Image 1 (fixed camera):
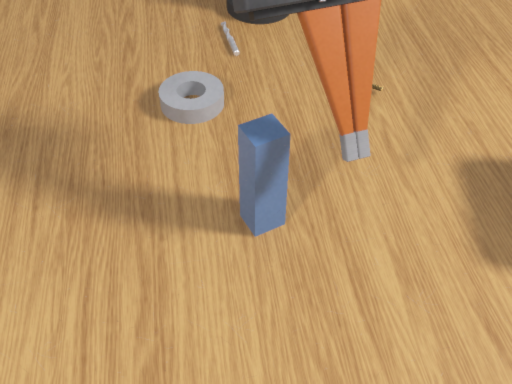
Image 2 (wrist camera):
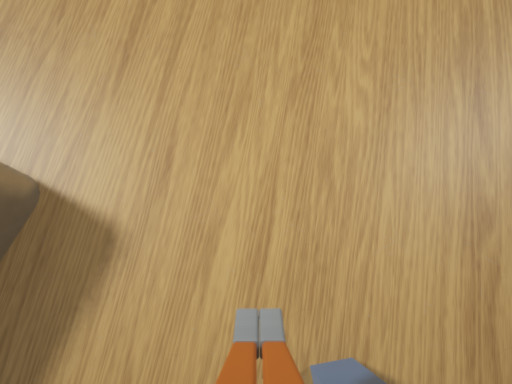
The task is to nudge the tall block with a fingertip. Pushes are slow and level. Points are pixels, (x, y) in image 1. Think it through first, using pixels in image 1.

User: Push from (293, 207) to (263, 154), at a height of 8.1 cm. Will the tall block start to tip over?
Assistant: Center of mass: (263, 178)
The push is 8.1 cm up, and the edge of the base is 1.5 cm past the center of mass.
Tipping takes table friction over about 0.2, and most tables have more.
Answer: Yes.
